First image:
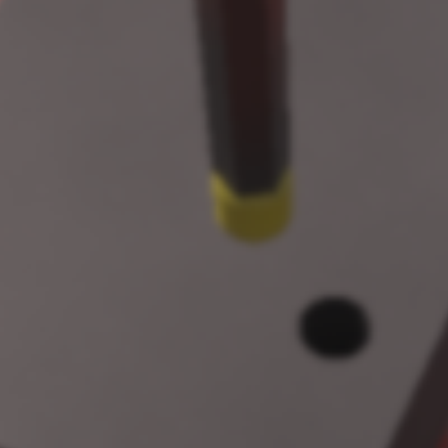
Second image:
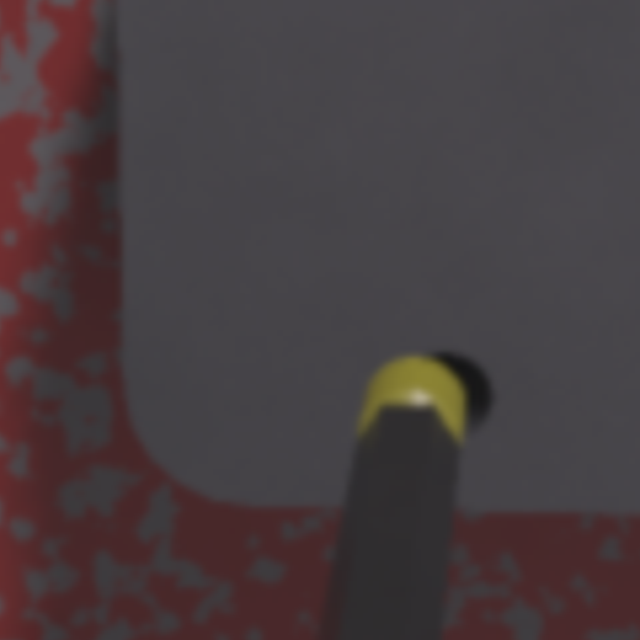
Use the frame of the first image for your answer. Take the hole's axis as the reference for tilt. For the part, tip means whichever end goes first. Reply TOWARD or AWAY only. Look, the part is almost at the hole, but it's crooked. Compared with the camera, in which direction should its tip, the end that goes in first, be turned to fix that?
TOWARD
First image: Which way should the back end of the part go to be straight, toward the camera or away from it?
Away from the camera, by 3.8°.
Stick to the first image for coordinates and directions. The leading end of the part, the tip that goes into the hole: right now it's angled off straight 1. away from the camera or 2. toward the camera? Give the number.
1
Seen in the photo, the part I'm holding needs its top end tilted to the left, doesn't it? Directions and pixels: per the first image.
No
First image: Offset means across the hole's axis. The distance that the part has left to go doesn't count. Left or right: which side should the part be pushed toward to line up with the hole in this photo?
right
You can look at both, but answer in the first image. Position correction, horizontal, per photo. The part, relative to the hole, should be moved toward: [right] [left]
Right
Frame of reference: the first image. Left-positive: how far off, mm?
8.7 mm
